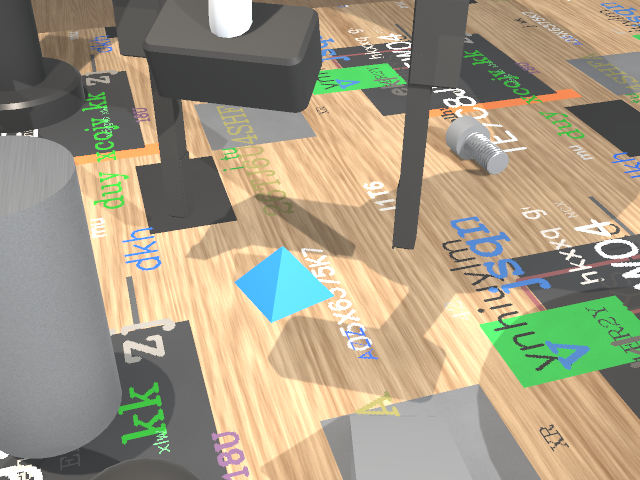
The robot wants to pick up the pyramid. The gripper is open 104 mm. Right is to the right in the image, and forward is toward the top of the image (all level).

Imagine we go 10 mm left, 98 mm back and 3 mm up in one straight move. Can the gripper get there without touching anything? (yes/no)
no
